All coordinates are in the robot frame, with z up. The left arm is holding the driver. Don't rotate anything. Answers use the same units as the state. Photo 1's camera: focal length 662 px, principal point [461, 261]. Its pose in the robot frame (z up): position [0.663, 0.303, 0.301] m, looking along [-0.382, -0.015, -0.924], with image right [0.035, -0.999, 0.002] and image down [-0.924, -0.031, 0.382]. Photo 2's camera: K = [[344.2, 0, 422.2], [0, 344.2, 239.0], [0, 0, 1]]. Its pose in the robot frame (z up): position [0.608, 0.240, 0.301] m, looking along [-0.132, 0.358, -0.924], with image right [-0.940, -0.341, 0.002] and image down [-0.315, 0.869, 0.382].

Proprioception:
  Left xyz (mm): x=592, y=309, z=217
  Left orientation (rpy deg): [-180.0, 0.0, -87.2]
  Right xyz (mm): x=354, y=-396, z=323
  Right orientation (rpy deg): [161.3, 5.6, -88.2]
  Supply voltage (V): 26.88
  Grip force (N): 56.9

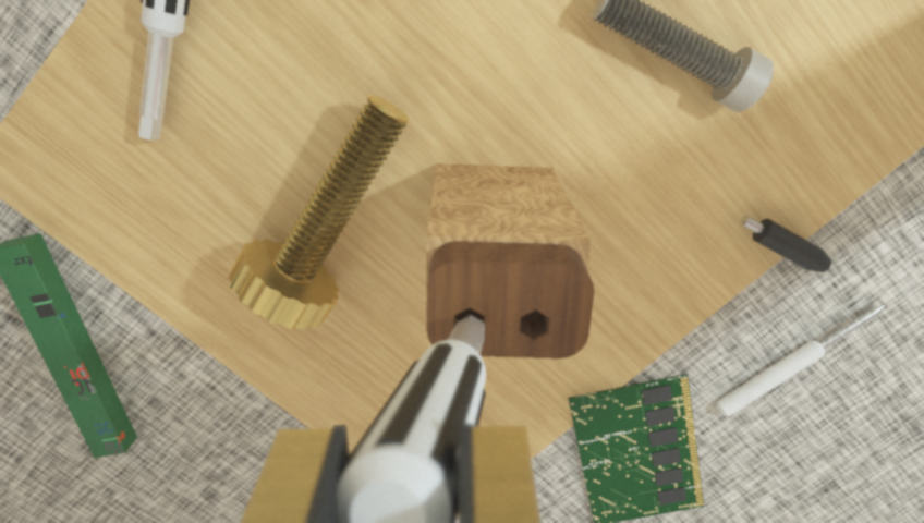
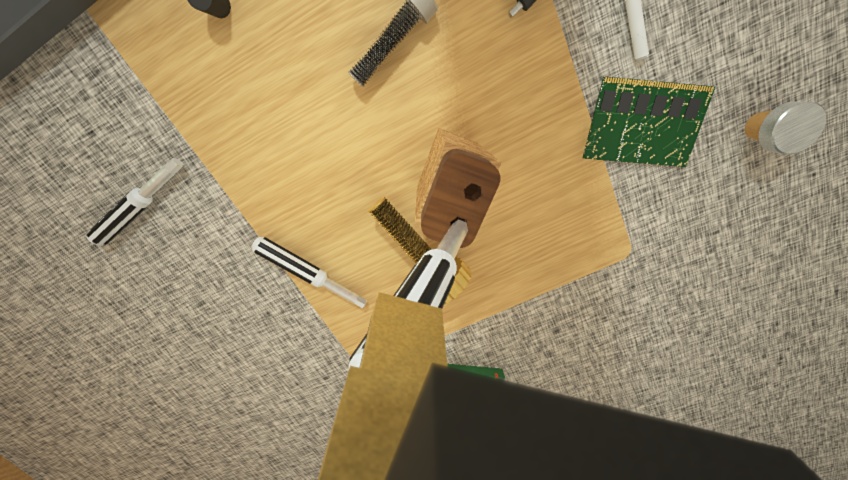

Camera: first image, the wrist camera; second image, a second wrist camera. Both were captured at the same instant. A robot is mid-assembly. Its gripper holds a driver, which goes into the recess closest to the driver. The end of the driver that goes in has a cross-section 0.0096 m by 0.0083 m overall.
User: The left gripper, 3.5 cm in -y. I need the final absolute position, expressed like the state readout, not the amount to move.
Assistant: x=592, y=274, z=217
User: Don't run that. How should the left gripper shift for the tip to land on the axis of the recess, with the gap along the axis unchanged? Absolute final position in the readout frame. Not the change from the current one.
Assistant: x=592, y=310, z=217
